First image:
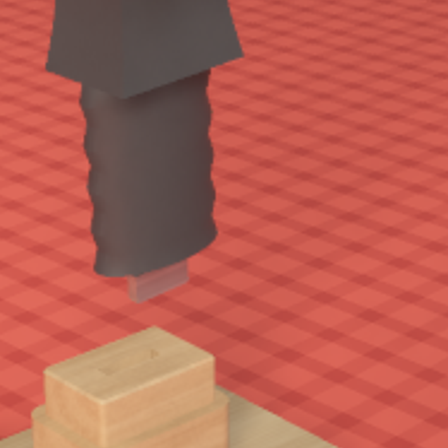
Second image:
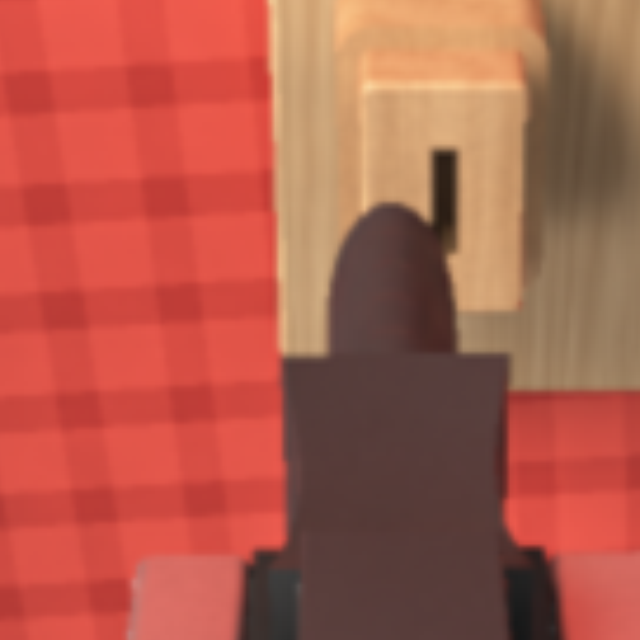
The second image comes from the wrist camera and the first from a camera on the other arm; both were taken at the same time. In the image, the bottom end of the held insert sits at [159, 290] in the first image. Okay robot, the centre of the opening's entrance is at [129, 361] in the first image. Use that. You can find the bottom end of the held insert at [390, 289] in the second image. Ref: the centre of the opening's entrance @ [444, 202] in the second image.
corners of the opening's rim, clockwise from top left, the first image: [96, 369], [150, 348], [161, 354], [108, 375]
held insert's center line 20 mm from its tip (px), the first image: [150, 150]
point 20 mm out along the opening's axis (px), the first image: [126, 227]
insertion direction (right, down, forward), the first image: [0.01, 0.87, 0.49]
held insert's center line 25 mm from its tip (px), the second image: [394, 437]
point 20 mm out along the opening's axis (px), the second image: [451, 319]
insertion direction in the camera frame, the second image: [-0.03, -0.59, 0.81]
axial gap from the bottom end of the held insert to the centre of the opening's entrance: 11.8 mm
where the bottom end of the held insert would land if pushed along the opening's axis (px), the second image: [389, 222]
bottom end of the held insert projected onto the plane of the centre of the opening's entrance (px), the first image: [160, 369]

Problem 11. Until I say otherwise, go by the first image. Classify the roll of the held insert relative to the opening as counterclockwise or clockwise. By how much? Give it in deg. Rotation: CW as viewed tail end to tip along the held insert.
0°

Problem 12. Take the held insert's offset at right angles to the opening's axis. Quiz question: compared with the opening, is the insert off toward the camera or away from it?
Toward it

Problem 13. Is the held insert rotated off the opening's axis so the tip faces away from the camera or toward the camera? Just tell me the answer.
away

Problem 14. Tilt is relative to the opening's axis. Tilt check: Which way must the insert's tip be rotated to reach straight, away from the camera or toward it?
The tip must be rotated 2° toward the camera.

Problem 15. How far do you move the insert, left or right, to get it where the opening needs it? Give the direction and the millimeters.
4.2 mm left

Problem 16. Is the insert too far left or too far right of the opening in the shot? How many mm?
Right, 4.2 mm

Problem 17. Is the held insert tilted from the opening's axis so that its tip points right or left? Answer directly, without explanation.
right

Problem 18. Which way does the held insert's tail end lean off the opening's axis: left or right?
left
